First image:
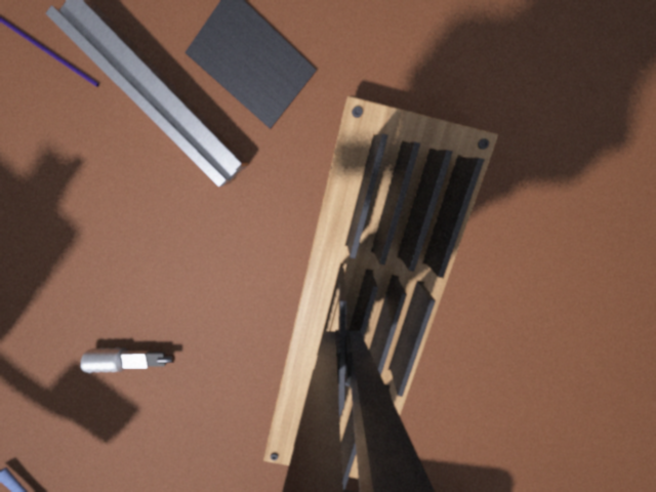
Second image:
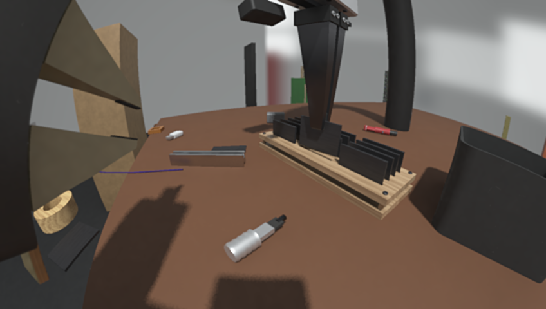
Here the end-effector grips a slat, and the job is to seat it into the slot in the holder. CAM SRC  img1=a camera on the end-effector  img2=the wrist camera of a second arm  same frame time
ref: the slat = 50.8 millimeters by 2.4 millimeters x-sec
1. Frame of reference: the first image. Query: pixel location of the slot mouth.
[332, 311]

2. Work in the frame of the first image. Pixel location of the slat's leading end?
[340, 314]

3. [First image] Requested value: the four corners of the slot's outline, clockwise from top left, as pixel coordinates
[340, 263], [348, 264], [324, 356], [316, 355]

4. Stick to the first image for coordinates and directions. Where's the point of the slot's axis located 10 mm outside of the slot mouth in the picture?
[332, 321]

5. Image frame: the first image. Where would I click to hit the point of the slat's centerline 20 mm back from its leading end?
[341, 337]

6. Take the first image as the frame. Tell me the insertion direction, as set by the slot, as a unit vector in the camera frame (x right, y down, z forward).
[0.00, -0.26, 0.96]

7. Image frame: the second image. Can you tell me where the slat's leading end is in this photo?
[317, 149]

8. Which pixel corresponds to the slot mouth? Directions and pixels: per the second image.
[314, 152]

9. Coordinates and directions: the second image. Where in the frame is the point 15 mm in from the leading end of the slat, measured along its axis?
[318, 137]

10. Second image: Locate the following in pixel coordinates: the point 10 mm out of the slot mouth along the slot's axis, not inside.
[315, 143]

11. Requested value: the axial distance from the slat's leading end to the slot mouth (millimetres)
2

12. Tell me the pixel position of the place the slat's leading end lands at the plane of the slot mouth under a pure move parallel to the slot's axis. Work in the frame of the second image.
[317, 151]

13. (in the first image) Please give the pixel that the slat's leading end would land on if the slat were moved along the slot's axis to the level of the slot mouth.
[340, 312]

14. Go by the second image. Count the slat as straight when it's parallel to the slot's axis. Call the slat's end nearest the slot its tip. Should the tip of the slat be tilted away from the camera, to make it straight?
No

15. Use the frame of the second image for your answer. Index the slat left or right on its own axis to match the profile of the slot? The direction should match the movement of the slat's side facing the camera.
Left

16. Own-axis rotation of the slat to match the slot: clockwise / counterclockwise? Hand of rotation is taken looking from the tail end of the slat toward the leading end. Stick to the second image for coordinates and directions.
Clockwise

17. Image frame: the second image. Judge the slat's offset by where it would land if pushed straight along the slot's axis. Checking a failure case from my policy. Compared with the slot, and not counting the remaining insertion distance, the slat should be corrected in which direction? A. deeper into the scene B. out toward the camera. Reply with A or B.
B

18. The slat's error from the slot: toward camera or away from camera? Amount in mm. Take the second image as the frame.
Away from camera, 4 mm.

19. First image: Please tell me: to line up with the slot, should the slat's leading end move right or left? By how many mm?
4 mm left

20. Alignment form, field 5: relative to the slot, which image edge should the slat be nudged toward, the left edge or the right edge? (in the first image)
Left edge
